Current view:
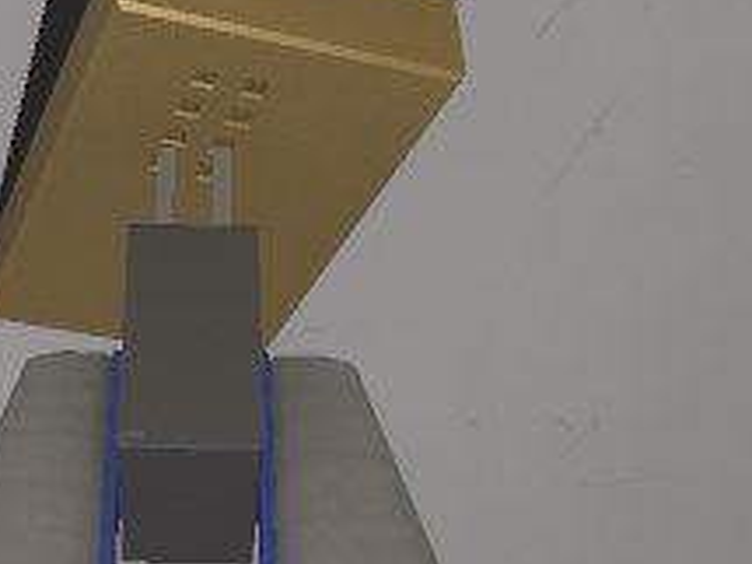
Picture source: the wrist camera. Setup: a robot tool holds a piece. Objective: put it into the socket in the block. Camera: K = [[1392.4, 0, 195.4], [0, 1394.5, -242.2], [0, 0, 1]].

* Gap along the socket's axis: 8 mm
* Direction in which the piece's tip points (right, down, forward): [0.01, -0.63, 0.78]
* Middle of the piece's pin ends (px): (193,200)
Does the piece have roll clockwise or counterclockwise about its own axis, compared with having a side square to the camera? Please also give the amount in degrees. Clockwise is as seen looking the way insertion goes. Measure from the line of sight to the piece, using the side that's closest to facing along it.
0°
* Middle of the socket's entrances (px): (207,128)
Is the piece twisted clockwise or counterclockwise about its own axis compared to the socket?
Counterclockwise
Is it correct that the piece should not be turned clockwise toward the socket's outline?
No
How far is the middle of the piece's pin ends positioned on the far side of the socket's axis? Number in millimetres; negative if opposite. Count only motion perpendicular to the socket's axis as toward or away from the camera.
0
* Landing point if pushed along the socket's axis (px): (195,129)
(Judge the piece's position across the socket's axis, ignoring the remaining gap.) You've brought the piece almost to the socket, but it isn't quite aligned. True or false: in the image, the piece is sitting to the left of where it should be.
True
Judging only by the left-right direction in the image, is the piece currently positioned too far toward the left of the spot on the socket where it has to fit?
Yes
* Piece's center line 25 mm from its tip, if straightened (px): (185,471)
